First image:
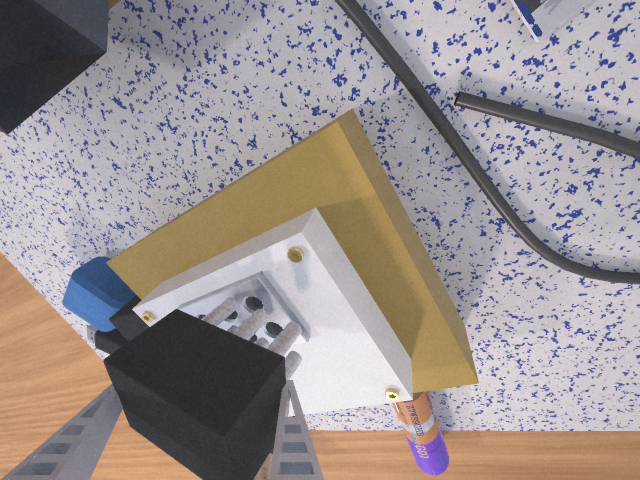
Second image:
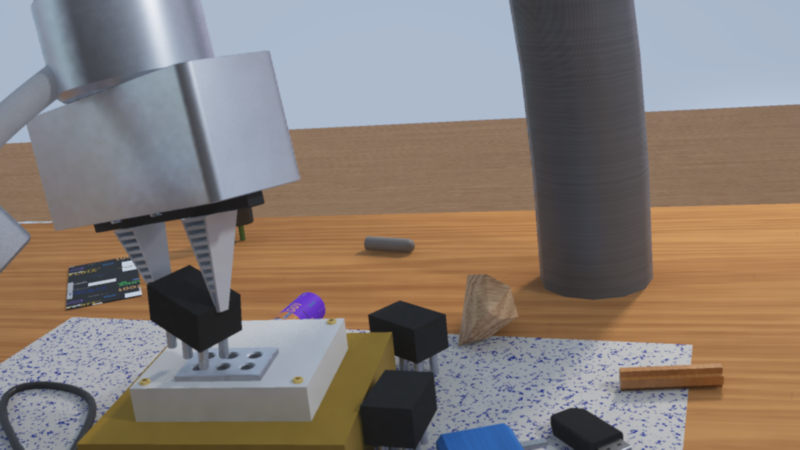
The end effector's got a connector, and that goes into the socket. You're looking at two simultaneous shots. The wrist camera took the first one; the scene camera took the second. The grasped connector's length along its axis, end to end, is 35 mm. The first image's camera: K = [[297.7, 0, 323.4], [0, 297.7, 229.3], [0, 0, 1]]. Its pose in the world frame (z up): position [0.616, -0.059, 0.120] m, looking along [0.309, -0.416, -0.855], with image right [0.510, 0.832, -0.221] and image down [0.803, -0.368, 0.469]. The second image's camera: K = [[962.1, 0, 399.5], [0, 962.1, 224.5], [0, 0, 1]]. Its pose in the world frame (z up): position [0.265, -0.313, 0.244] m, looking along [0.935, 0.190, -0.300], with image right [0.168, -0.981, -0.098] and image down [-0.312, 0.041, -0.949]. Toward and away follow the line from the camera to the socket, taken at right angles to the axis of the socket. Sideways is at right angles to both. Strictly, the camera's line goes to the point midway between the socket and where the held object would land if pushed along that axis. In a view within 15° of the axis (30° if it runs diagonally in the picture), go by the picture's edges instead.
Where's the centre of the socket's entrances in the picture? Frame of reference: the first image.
[238, 326]

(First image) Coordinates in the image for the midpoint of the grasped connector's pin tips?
[263, 329]

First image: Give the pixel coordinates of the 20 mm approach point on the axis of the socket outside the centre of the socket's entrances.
[207, 376]

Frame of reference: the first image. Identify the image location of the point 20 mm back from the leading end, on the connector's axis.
[217, 377]

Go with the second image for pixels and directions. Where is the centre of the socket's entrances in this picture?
[227, 360]

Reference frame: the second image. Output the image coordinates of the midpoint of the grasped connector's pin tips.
[198, 350]

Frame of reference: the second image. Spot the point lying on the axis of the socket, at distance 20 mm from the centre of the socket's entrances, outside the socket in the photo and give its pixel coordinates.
[220, 322]

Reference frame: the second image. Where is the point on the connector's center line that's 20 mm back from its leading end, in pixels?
[195, 316]

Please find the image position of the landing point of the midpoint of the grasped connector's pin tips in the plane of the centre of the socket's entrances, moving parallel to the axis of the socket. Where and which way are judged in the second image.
[199, 360]

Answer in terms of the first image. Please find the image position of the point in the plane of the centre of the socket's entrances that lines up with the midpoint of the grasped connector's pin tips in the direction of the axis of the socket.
[269, 317]

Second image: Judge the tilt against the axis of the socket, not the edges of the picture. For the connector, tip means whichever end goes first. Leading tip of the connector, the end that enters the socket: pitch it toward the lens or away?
Toward the lens

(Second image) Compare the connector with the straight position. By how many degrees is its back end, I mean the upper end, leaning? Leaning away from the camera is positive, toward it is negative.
-13°

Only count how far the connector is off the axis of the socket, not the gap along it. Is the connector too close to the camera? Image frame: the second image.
No.

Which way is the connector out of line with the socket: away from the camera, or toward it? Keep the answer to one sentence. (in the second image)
It is out of line away from the camera.

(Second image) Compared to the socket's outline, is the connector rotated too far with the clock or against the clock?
with

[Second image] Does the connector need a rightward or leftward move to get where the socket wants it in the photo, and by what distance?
Rightward, 13 mm

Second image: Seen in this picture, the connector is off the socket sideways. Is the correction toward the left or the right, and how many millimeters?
Toward the right, 13 mm

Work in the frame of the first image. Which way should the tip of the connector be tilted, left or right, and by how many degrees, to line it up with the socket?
Left, 14 degrees

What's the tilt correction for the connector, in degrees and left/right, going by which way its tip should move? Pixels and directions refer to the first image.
14° left
